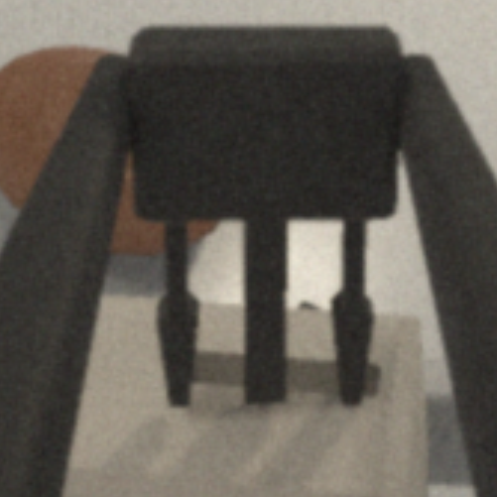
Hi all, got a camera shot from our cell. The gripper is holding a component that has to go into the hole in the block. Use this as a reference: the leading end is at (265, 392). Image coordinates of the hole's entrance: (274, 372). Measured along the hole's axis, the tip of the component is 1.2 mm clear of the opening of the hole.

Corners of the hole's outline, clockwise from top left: (178, 348), (382, 364), (377, 398), (167, 381)
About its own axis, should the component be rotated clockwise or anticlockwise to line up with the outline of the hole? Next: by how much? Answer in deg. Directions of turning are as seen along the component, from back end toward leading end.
Clockwise, 12°
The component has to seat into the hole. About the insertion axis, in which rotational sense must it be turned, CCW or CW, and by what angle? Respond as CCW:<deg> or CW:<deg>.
CW:12
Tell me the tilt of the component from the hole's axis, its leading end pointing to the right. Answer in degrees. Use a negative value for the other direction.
-5
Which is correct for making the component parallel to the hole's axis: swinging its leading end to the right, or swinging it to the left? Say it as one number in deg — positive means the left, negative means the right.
-5
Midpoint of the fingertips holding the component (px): (265, 83)
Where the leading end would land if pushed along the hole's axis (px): (265, 400)
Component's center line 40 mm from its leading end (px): (265, 85)
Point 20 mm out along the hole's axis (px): (259, 231)
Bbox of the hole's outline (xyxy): [167, 348, 382, 398]
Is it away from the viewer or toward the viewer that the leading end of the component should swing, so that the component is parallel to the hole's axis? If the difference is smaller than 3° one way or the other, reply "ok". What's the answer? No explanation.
ok
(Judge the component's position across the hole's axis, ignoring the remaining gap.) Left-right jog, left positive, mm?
-1.4 mm
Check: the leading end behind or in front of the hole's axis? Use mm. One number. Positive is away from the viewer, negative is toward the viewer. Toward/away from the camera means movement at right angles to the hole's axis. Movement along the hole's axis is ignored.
-4.0
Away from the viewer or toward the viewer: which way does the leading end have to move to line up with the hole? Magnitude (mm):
Away, 4.0 mm
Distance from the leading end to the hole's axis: 4.3 mm
